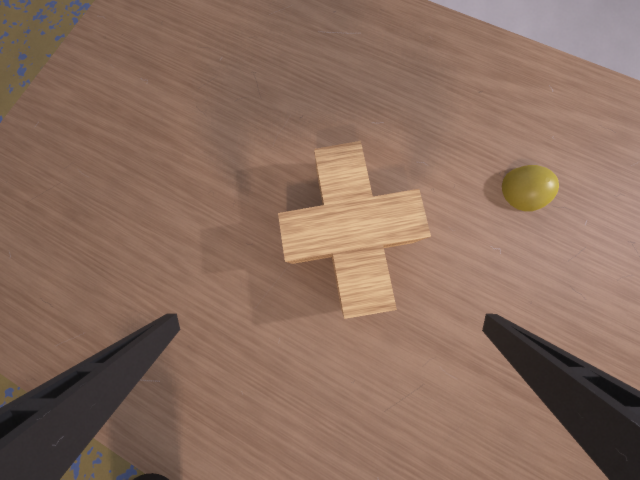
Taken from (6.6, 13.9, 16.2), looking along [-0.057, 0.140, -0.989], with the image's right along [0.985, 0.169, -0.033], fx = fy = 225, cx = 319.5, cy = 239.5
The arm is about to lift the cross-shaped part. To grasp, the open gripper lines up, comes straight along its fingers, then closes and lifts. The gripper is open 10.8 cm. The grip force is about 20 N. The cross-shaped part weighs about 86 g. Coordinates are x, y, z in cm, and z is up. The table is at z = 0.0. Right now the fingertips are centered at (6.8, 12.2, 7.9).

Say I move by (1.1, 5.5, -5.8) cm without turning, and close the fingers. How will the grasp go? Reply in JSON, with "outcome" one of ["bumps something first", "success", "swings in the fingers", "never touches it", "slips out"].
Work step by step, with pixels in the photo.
Open fingertips: (274, 218) and (443, 216)
Their height above the table: 2.0 cm
Way in: clear.
The fingers overlap it by 1.2 cm from their tips.
Width at the pads: 8.9 cm
Once gripped, the pads press on it about 5° from head-on.
Weight: about 86 g
Center of mass: (350, 229)
The pads can hold that.
Answer: {"outcome": "success"}
